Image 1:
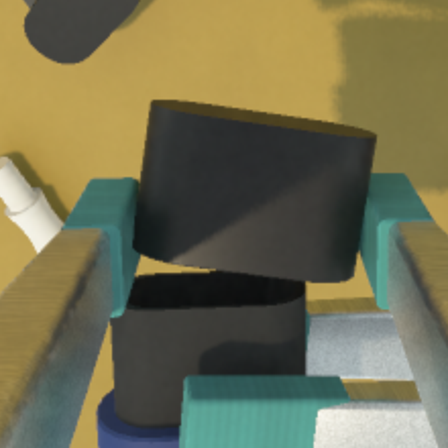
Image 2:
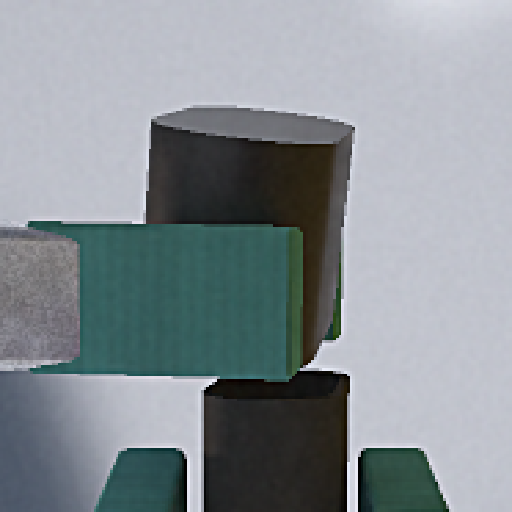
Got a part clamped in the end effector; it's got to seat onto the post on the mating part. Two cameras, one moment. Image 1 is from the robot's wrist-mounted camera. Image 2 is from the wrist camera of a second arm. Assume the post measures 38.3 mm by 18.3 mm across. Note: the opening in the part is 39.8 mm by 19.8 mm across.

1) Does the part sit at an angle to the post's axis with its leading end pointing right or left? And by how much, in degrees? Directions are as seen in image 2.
Left, 5°

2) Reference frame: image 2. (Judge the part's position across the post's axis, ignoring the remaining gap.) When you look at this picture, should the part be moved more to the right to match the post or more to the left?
right

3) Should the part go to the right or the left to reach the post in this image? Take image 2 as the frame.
The right

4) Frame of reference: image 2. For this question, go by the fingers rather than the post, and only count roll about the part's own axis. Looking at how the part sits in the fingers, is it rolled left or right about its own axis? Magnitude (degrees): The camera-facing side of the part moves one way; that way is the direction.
Right, 1°

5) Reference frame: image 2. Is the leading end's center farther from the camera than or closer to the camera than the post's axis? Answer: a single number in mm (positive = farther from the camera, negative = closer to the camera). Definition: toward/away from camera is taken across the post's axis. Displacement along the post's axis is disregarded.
-6.3

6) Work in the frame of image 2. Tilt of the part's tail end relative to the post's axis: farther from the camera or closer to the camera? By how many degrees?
Closer, 10°

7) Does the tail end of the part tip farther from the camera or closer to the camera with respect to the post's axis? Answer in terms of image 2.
Closer

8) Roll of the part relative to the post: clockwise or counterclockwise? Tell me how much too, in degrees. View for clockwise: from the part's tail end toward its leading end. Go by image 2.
Clockwise, 2°
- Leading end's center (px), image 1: (243, 258)
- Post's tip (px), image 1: (208, 288)
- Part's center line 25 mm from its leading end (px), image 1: (263, 128)
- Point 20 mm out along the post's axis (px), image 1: (205, 190)
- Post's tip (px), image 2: (280, 382)
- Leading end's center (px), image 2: (241, 329)
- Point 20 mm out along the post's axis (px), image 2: (282, 237)
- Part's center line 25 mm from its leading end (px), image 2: (259, 138)
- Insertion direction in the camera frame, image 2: [-0.02, 0.99, 0.14]
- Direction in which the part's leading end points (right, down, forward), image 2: [-0.12, 0.95, 0.30]
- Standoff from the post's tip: 7.9 mm
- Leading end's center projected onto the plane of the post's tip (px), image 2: (241, 387)
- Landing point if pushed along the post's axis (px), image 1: (244, 296)

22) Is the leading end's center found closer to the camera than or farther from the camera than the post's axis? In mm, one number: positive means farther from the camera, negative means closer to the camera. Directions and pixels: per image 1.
-4.6

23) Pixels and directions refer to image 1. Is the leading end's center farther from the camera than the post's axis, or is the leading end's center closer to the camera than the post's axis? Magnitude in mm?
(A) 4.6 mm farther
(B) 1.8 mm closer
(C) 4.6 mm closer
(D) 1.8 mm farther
C
